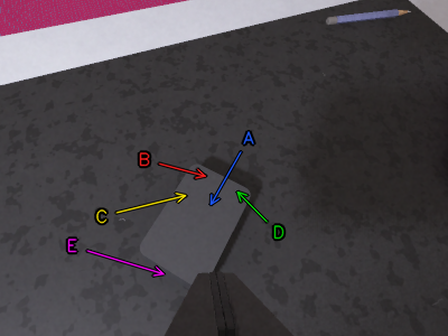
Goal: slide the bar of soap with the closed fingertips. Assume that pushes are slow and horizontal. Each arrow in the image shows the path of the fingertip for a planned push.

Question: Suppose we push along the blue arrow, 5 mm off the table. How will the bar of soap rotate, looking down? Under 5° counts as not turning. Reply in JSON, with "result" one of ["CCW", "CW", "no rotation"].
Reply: {"result": "no rotation"}
